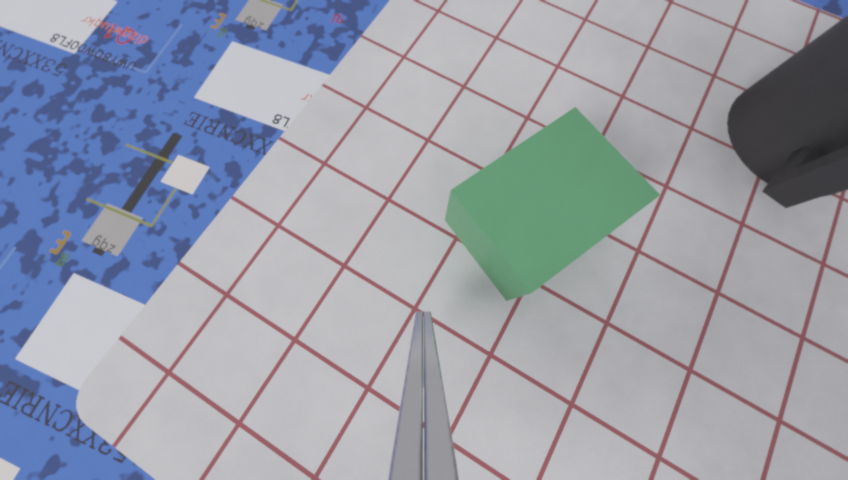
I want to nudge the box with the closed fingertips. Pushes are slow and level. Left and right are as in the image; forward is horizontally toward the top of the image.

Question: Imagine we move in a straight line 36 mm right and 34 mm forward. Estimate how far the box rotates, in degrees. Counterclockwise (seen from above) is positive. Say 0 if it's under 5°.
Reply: 0

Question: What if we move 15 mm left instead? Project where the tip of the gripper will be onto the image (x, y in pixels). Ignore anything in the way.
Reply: [385, 322]

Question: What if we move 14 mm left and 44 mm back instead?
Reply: [385, 445]
